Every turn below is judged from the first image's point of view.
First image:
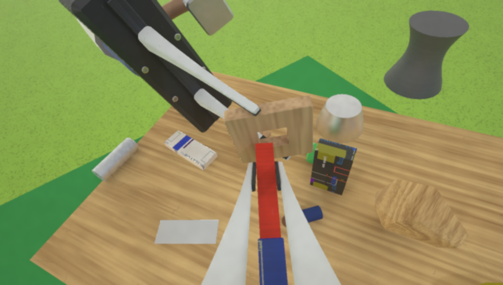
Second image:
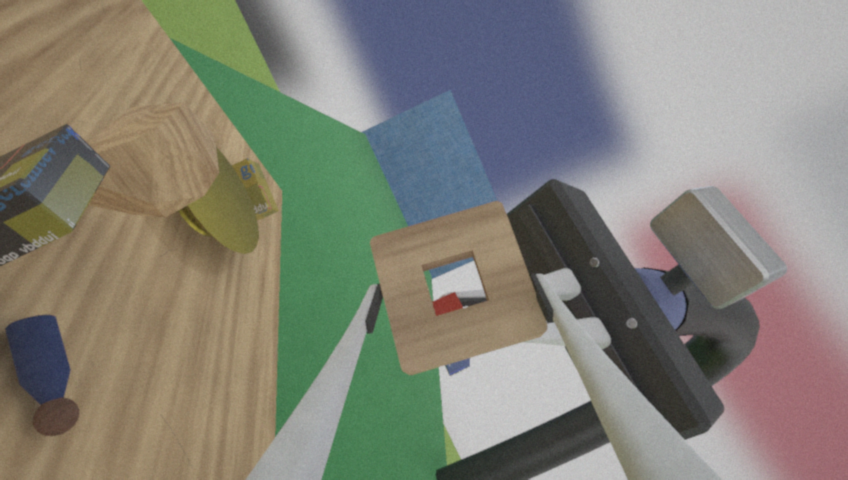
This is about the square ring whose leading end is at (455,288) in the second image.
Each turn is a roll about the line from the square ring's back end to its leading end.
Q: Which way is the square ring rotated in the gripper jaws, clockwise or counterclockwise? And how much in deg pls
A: 13° clockwise

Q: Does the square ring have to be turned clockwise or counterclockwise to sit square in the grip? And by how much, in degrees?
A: 13° counterclockwise
